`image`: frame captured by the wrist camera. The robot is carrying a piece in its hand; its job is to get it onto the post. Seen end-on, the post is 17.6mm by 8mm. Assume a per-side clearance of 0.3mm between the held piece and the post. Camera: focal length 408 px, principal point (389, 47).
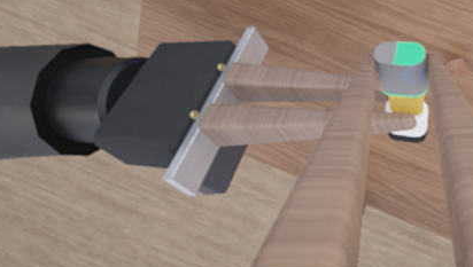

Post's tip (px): (406, 90)
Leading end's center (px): (404, 86)
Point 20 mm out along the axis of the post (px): (405, 65)
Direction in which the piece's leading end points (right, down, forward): [0.13, 0.66, 0.74]
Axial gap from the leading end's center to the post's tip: 8 mm
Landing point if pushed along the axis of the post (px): (405, 95)
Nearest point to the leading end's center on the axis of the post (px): (406, 81)
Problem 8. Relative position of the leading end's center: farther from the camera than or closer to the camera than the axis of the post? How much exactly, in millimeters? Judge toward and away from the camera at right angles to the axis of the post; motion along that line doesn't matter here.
Closer, 3 mm
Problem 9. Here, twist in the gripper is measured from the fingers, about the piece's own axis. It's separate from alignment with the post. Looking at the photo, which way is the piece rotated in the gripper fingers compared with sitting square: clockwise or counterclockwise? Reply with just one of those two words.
clockwise
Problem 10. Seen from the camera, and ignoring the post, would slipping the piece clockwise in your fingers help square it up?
No
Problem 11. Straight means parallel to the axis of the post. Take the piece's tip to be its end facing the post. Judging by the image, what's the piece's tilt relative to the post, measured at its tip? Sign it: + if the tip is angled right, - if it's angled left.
5°
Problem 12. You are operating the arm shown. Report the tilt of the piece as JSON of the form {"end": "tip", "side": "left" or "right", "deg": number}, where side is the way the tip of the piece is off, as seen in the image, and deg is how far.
{"end": "tip", "side": "right", "deg": 5}
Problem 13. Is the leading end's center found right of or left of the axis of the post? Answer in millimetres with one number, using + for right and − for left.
-1
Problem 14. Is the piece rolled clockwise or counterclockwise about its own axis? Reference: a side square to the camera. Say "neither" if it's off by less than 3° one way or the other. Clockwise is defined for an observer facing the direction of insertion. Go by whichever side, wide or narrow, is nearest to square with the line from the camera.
Clockwise
